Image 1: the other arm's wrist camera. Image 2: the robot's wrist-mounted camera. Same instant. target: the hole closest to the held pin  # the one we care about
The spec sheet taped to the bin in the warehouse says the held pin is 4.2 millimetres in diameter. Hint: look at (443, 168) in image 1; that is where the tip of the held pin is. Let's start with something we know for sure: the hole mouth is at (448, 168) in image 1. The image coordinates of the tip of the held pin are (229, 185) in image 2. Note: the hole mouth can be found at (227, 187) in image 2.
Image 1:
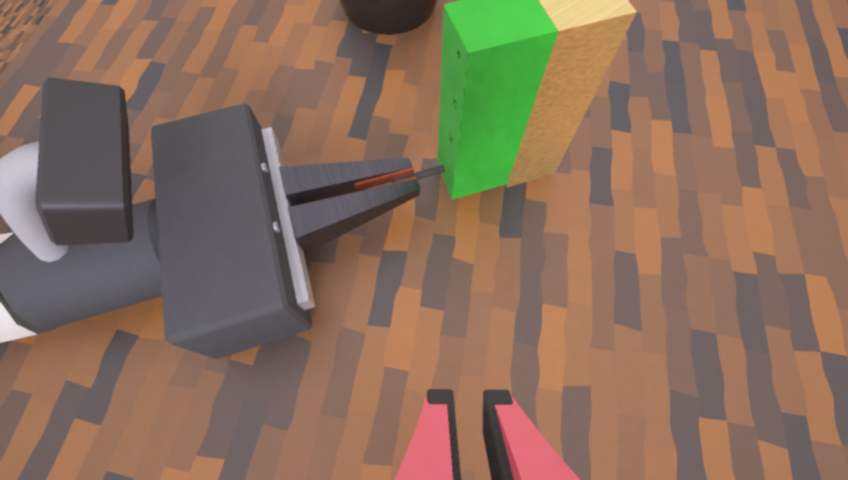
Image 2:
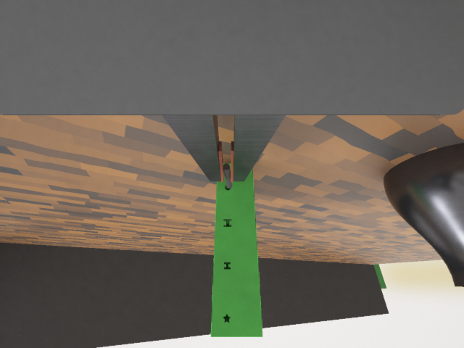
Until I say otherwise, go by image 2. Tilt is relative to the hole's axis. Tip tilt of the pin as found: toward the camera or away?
As found, the tip is tilted 3.2° away from the camera.
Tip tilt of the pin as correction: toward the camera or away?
As correction, the tip should be tilted 3.2° toward the camera.
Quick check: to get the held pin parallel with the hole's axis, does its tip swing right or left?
Left
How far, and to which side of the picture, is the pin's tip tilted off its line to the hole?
3.3° to the right
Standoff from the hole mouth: 2.6 mm
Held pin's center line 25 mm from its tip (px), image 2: (226, 169)
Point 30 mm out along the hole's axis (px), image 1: (395, 183)
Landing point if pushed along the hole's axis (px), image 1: (447, 166)
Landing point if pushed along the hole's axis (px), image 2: (229, 187)
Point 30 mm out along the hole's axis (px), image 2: (227, 165)
